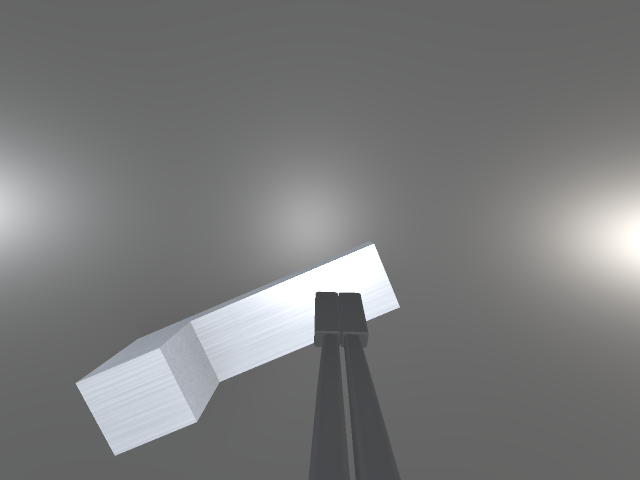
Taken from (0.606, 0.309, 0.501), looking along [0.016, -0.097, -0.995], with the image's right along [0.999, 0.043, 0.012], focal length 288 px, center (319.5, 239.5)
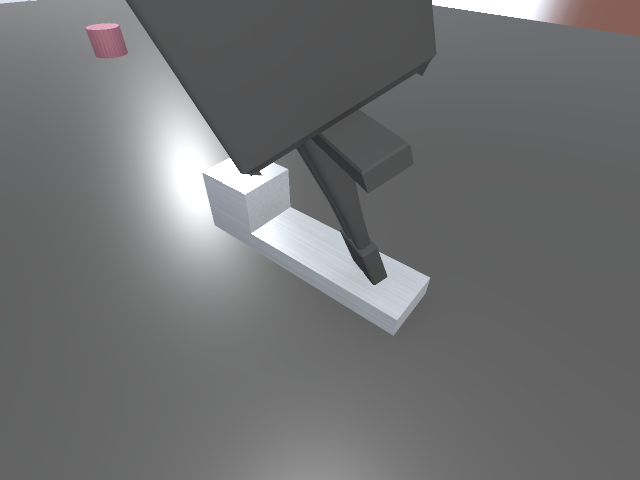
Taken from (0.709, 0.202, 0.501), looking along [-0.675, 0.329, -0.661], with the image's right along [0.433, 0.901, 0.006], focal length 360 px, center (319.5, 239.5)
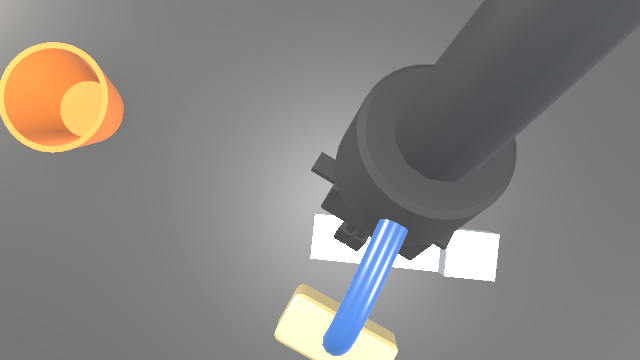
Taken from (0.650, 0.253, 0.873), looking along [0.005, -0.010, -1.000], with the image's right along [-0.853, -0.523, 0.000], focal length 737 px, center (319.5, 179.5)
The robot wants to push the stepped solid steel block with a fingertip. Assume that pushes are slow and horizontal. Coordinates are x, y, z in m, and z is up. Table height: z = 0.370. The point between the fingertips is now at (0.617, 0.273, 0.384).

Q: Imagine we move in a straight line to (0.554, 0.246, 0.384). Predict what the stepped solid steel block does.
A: It slides along with almost no turn.
